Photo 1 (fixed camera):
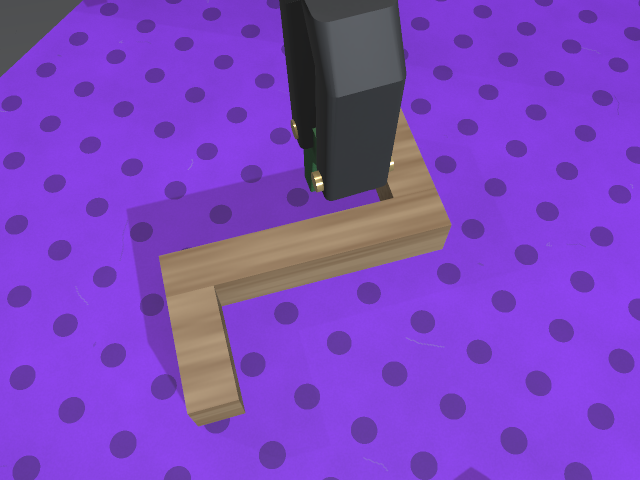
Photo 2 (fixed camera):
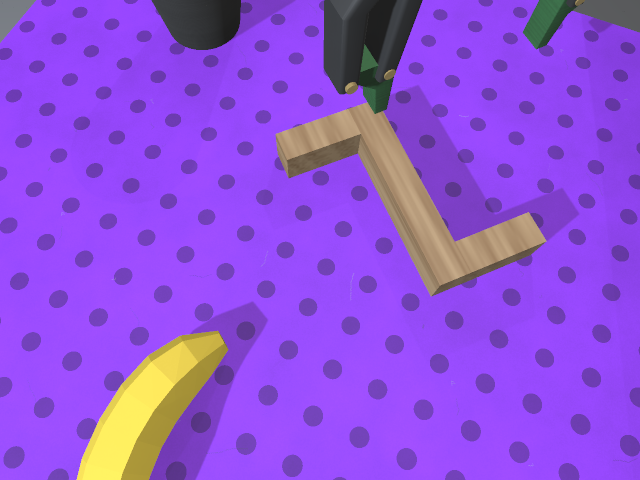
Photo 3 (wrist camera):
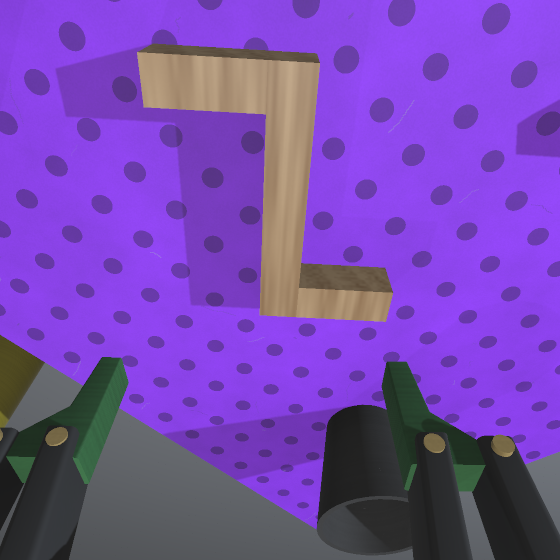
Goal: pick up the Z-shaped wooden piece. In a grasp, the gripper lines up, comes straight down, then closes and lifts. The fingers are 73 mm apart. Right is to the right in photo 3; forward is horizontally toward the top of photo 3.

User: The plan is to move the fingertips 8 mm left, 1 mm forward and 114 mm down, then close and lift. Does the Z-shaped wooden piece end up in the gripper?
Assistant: Yes.
